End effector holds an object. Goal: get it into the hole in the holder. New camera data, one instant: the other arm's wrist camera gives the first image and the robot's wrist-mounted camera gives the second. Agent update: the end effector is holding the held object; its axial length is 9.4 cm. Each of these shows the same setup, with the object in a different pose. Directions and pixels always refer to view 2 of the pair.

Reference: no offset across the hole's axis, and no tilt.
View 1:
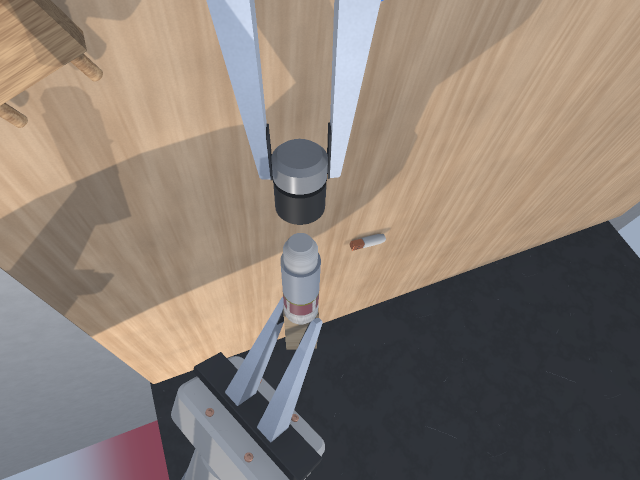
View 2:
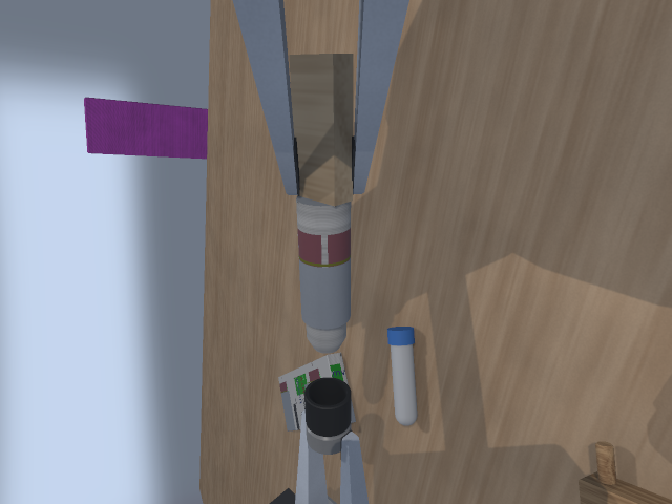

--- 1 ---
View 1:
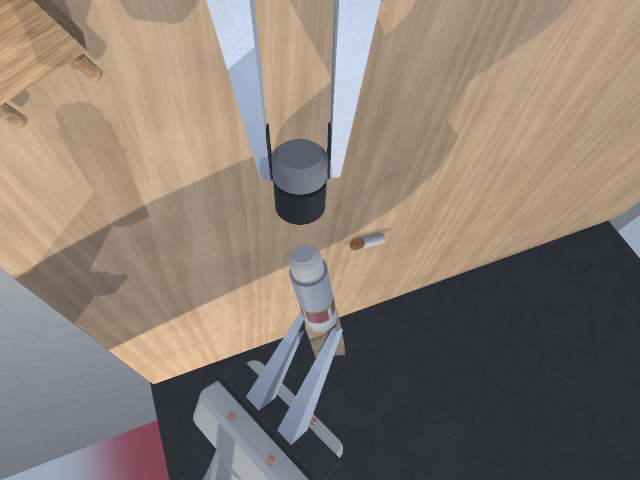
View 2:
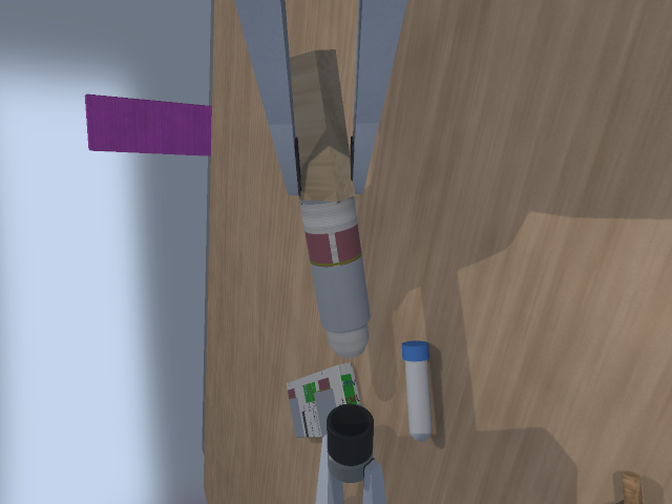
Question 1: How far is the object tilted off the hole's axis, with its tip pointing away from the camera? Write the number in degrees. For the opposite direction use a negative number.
-5
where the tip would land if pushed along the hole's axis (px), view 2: (350, 416)
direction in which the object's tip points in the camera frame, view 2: [0.15, 0.94, 0.32]
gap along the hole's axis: 29.9 mm

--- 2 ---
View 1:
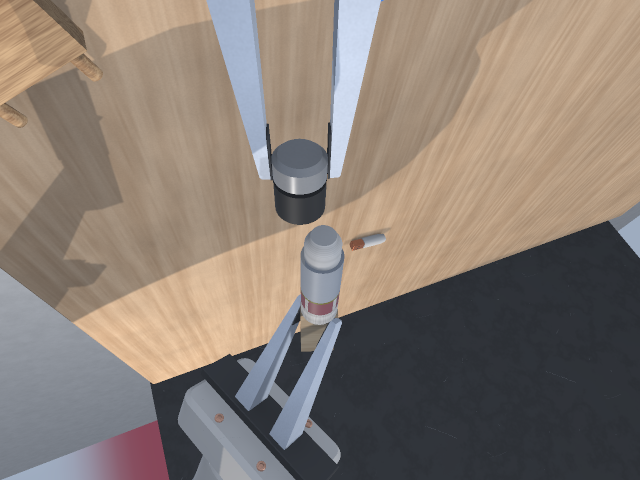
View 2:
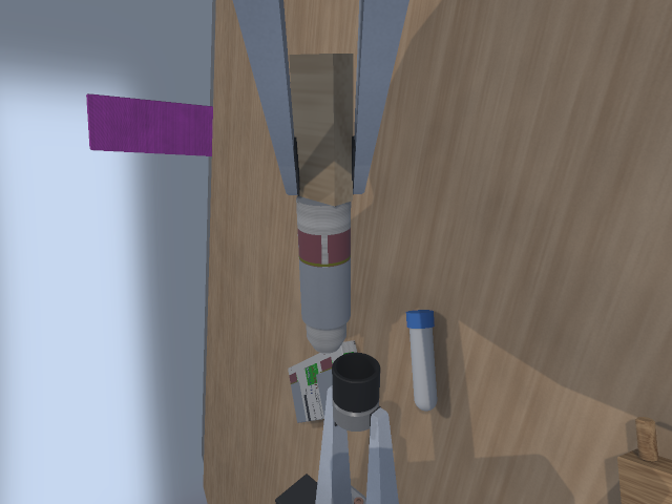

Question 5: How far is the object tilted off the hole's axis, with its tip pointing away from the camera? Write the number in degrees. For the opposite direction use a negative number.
0
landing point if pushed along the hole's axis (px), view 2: (327, 364)
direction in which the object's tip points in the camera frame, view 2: [0.01, 0.92, 0.40]
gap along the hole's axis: 8.4 mm

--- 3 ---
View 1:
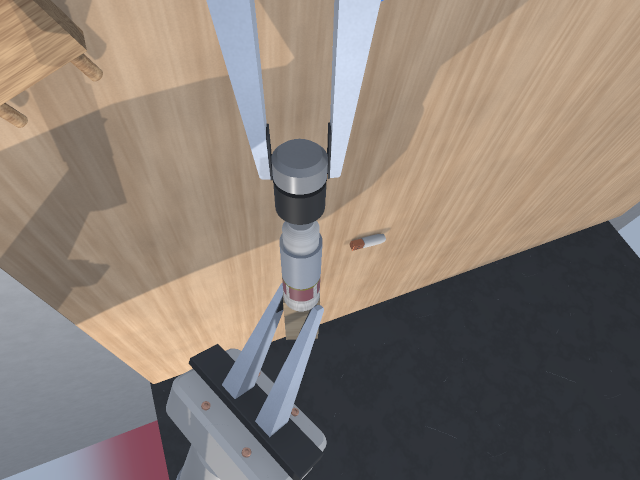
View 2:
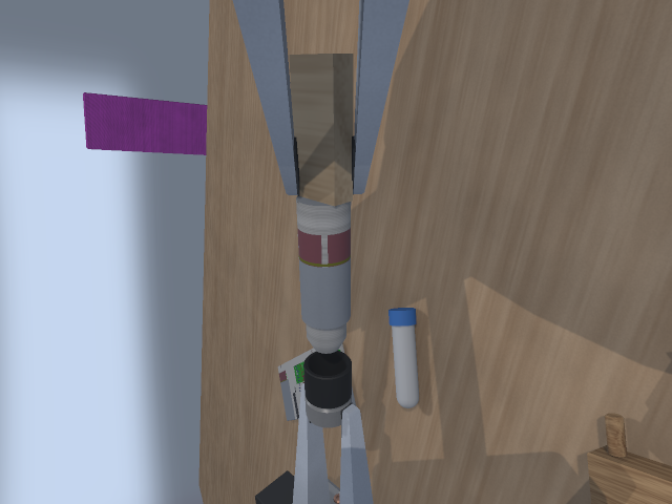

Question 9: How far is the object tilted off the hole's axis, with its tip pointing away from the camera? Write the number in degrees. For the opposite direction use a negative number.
0
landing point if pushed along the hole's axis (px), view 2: (327, 362)
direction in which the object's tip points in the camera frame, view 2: [0.01, 0.92, 0.39]
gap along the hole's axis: 7.5 mm
